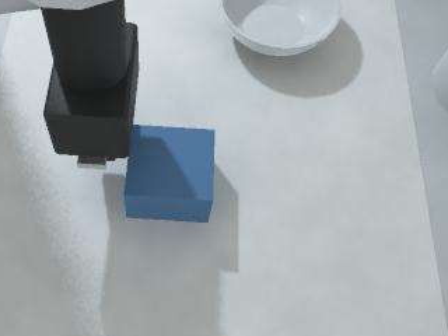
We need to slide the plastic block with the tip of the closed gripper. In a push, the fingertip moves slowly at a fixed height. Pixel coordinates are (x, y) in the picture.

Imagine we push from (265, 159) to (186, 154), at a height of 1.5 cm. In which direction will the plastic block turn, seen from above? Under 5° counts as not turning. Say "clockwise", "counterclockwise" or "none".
counterclockwise
